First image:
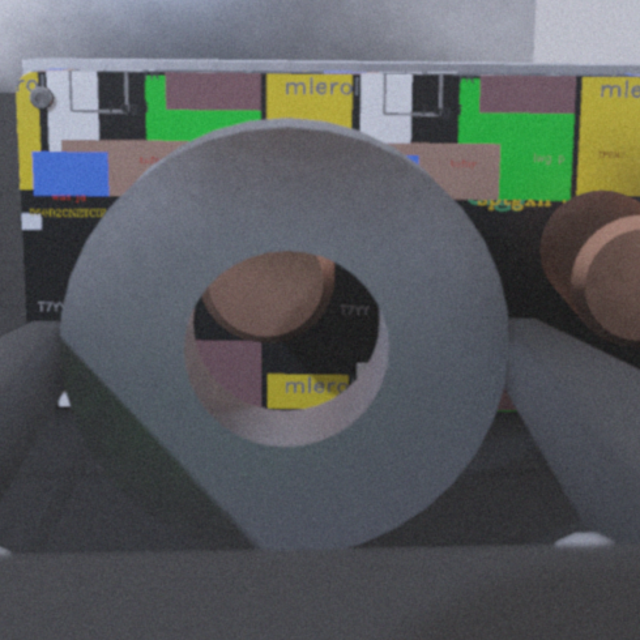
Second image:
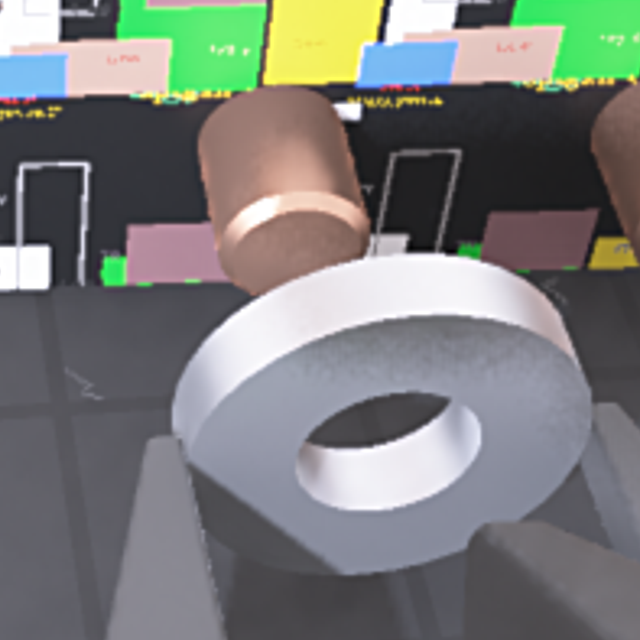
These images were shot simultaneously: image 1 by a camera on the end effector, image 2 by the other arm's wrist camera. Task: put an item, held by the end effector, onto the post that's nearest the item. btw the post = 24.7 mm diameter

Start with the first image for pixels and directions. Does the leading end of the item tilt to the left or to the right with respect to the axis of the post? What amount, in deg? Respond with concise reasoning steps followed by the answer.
Leading end at [286, 322]
10 mm back along its center line: [286, 346]
If it were straight, that would be at [283, 346]
The difference has a component of 3.8 px to the right
At about 7.44 px/mm, that's 3.8 / 7.44 = 0.5 mm
Its rear end leans asin(0.5 / 10) = 3° that way, so its leading end points to the left
=> left, 3°
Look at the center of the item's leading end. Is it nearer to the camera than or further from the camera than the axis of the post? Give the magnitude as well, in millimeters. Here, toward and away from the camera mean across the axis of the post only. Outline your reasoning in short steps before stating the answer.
The first image: leading end at [286, 322], post at [265, 280]
The second image: leading end at [369, 392], post at [296, 255]
Let g be the gap along the axis, d the offset away from the first image's camera, and s the offset to the right in the first image
s ≈ 4.8 mm
In the first image it looks 5.0 mm out along the axis: 0.28 g + 0.96 d - 0.05 s = 5.0
In the second image it looks 22.2 mm out along the axis: 0.73 g + 0.61 d + 0.31 s = 22.2
Solving: g = 31.5 mm, d = -3.7 mm
=> nearer, 3.7 mm
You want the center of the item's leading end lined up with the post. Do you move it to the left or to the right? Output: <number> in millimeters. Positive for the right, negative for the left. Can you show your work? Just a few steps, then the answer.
Leading end at [286, 322], post at [265, 280]
Gap along the axis ≈ 31.5 mm
Pushed straight on, it lands at [296, 266]
Its miss has a component of 26.8 px to the right
Scale that way ≈ 5.58 px/mm
Offset = 26.8 / 5.58 = 4.8 mm
=> -4.8
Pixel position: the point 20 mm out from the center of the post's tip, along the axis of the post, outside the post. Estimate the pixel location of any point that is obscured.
[255, 315]
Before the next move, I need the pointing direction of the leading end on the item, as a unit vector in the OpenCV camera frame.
[-0.04, -0.16, 0.99]
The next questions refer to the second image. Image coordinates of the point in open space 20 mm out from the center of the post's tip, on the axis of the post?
[317, 348]
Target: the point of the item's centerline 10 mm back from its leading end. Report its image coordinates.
[385, 444]
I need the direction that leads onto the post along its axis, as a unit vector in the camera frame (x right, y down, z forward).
[-0.04, -0.69, 0.72]
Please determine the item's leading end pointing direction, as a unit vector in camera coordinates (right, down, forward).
[-0.09, -0.69, 0.72]
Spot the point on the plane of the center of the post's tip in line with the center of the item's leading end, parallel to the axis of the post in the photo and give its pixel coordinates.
[332, 242]
